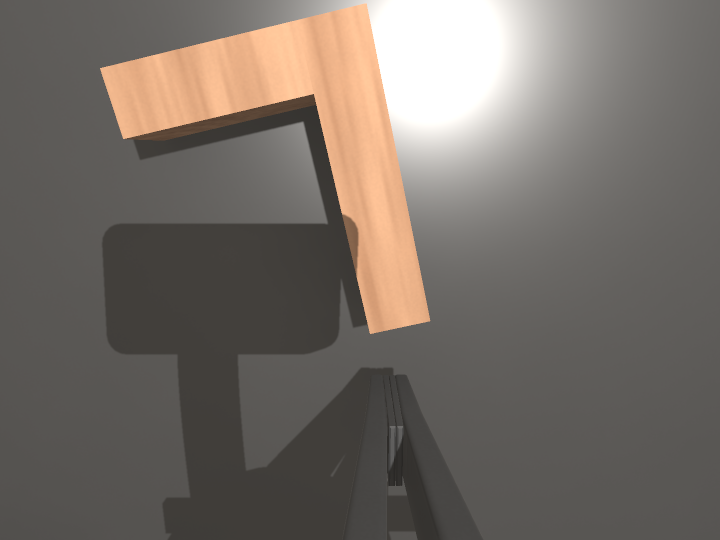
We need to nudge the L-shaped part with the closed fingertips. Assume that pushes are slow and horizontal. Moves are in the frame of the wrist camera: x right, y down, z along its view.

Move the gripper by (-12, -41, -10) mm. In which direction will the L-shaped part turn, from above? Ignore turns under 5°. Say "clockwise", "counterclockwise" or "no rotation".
no rotation

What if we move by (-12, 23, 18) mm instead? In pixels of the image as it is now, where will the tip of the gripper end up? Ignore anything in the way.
(352, 452)

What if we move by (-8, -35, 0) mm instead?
(362, 291)
